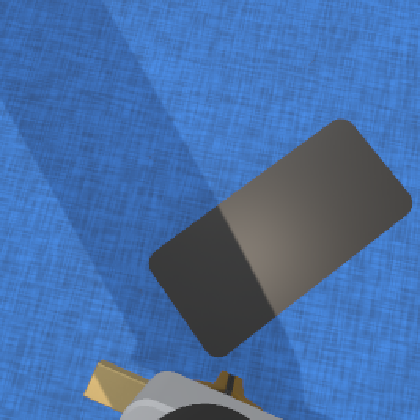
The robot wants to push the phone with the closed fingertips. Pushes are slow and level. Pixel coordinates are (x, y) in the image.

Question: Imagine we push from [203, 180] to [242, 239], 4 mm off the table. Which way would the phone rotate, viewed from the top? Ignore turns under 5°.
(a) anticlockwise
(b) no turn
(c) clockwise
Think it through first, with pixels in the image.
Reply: In the image, it goes mostly down.
The center of mass is at [282, 232].
The push's line passes left of the center of mass.
Pushing down, left of the center of mass, turns it counterclockwise.
Answer: a
